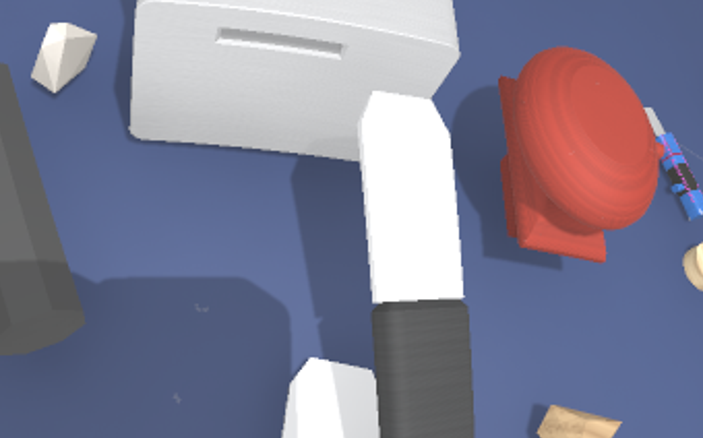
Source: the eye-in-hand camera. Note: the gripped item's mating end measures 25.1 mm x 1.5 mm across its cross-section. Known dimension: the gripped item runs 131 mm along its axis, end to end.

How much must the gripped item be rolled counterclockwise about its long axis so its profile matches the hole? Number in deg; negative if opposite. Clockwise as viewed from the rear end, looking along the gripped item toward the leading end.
+18

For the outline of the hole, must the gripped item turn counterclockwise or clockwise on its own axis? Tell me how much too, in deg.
counterclockwise, 18°

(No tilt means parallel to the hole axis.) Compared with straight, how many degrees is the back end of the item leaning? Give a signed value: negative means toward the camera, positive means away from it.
+20°

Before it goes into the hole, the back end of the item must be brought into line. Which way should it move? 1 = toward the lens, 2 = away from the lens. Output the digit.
1

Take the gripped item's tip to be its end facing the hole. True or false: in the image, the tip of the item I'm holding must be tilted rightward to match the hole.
True

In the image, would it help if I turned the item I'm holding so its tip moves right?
Yes

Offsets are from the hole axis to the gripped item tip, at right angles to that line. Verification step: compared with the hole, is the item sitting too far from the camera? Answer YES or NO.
YES

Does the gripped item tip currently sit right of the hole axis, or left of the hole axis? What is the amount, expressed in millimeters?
right, 26.0 mm

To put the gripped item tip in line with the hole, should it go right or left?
left

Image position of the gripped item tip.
(401, 95)

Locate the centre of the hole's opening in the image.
(281, 42)

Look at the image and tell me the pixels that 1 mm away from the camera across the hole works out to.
2.8

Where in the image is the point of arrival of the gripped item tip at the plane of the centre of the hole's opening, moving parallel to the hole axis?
(398, 50)
